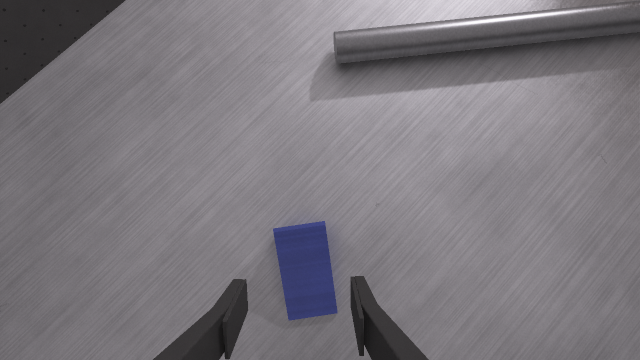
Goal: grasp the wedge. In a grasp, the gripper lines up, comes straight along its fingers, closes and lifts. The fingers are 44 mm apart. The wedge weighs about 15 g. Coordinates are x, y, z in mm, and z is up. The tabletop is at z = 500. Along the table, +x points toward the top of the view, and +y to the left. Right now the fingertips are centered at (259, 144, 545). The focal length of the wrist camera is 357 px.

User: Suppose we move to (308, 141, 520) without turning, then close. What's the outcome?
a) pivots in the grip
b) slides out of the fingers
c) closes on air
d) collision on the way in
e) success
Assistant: c

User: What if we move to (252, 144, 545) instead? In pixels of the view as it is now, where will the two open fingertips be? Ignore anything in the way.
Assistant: (246, 312) and (350, 309)

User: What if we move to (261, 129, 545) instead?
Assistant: (282, 289) and (385, 286)

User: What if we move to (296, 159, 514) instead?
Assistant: (235, 215) and (317, 213)

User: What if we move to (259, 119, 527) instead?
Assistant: (308, 290) and (401, 288)

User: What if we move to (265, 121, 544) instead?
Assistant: (303, 278) and (404, 276)

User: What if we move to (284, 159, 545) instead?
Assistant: (216, 235) and (316, 232)

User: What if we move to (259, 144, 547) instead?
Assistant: (246, 295) and (350, 292)
